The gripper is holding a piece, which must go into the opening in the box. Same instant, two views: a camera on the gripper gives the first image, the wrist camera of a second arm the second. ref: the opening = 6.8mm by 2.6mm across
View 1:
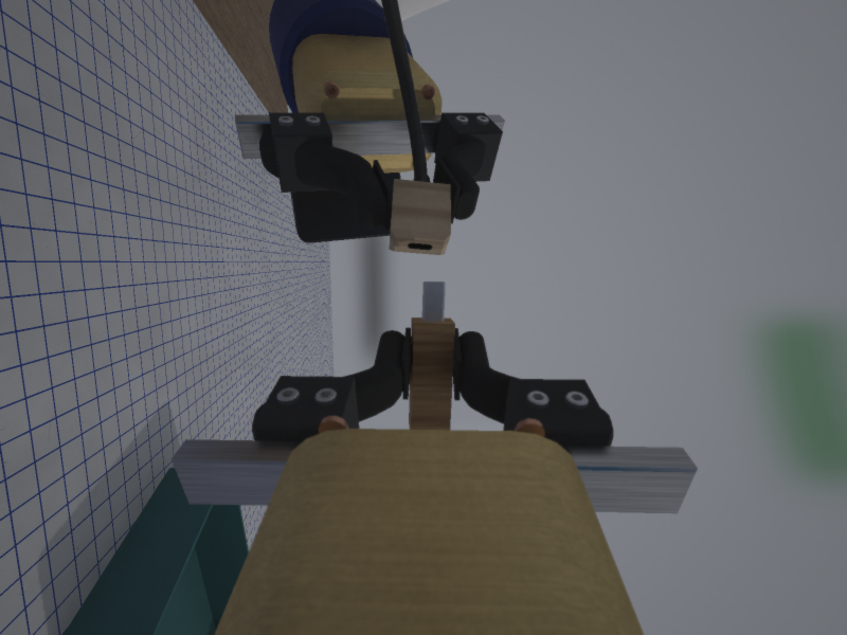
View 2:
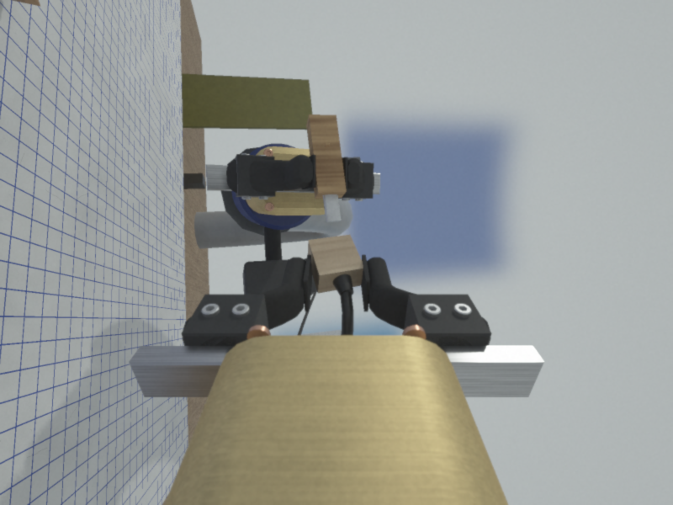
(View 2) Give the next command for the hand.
Swing the piece's tail end 14.2 degrees left and 32.2 degrees away from the camera, pivoting on its tip. Move the piece 5.3 mm left and 1.0 mm away from the camera. Then push it straight in.
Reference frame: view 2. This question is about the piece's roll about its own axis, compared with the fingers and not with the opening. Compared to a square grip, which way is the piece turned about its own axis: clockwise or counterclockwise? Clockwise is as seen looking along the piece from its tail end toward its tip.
Clockwise
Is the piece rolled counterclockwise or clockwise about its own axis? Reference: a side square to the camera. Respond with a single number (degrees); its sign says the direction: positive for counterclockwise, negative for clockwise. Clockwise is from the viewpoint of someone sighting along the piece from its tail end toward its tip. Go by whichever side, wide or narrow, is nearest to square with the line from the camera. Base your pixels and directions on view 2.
14.2
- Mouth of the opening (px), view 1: (420, 246)
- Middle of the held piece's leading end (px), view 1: (434, 281)
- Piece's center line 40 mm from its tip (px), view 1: (429, 413)
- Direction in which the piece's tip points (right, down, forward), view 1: [0.03, -0.98, -0.20]
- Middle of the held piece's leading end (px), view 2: (333, 221)
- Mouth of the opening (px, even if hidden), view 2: (328, 243)
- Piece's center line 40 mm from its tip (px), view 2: (322, 130)
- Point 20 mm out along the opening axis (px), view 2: (316, 211)
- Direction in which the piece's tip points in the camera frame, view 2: [0.12, 0.99, -0.12]
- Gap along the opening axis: 9.5 mm
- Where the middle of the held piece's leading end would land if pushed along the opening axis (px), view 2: (340, 237)
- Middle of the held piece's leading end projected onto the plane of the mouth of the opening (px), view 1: (434, 253)
